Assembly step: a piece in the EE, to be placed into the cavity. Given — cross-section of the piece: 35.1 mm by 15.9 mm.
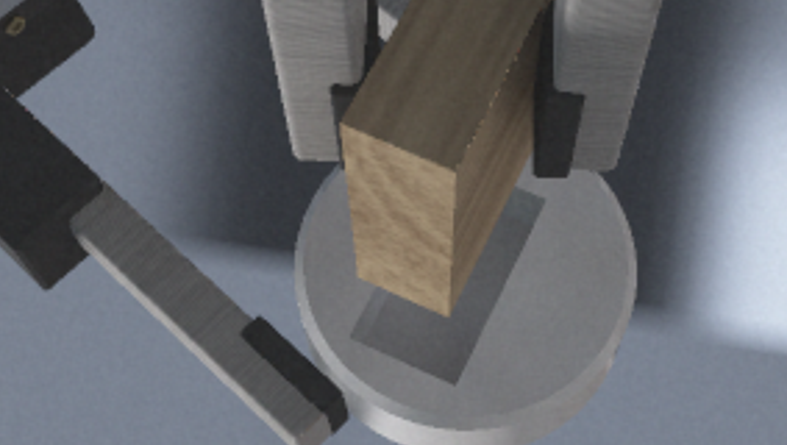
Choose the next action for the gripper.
It's lined up and straight, so guide it straight in.

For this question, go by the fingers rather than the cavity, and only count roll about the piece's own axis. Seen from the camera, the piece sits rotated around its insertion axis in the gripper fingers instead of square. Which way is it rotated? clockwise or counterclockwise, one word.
clockwise

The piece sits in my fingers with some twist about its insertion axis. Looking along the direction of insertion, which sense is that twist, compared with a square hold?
Clockwise

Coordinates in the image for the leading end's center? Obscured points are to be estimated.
[450, 207]

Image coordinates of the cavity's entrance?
[450, 266]

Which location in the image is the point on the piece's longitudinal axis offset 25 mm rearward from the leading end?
[453, 134]

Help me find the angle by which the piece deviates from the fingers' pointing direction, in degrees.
0

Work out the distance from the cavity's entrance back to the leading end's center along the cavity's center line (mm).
27

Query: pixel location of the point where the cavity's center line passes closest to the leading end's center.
[452, 203]

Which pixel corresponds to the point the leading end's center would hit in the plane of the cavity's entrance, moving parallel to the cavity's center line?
[448, 270]
